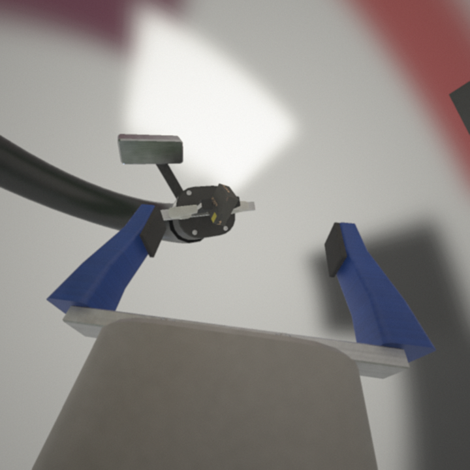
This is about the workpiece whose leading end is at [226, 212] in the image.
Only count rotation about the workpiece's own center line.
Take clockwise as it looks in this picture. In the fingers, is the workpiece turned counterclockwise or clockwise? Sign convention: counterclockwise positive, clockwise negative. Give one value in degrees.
-20

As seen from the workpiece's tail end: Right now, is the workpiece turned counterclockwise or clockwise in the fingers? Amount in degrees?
Counterclockwise, 20°

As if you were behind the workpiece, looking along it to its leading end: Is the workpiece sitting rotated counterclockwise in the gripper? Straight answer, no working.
Yes
